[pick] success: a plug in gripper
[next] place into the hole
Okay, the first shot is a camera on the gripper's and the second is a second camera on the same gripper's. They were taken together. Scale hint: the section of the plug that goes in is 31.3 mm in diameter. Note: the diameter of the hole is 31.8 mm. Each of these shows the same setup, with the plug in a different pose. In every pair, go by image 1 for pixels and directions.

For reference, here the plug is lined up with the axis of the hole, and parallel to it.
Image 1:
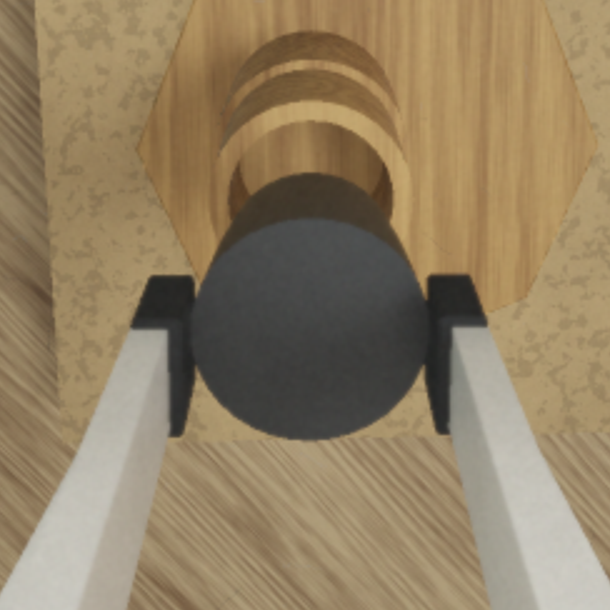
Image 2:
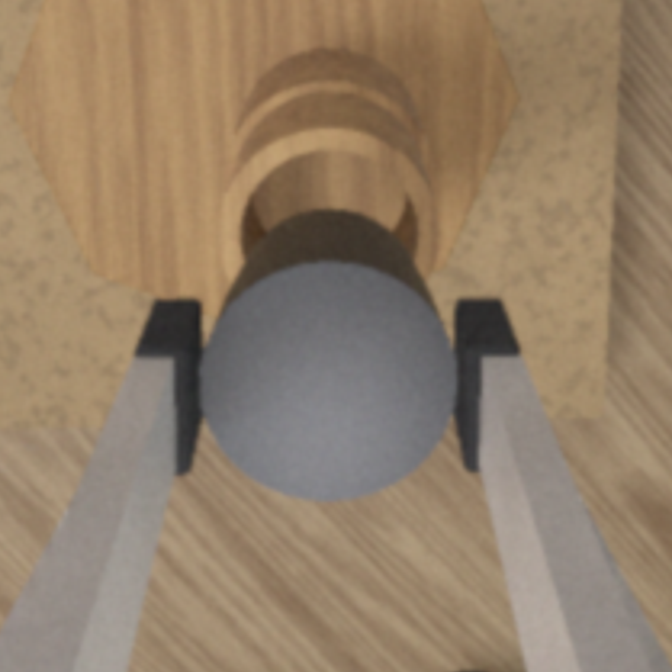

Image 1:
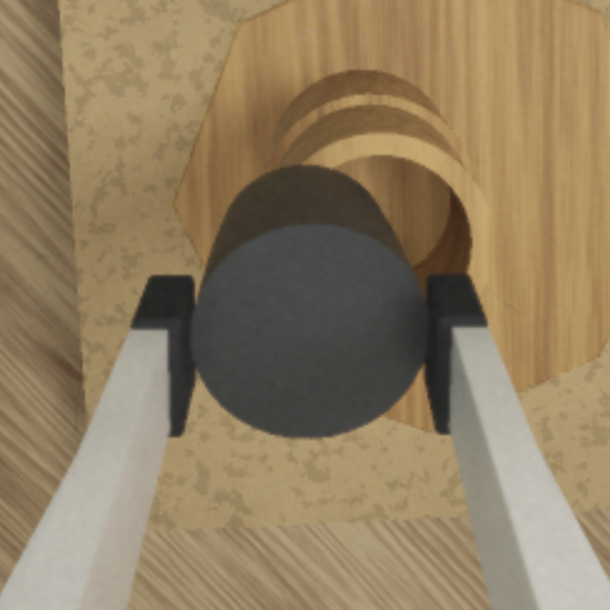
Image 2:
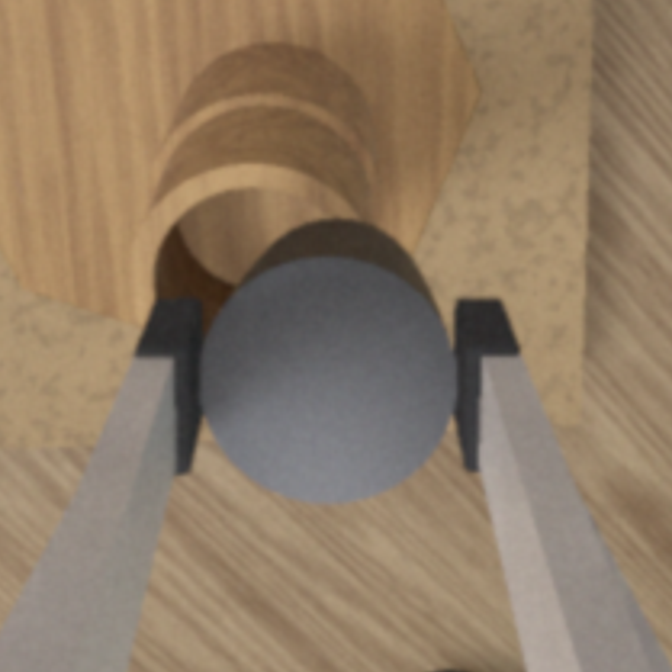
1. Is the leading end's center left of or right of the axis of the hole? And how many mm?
12.7 mm left
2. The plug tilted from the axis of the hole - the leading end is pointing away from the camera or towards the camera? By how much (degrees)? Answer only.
8° towards
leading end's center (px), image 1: (303, 243)
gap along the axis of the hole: 4.9 mm
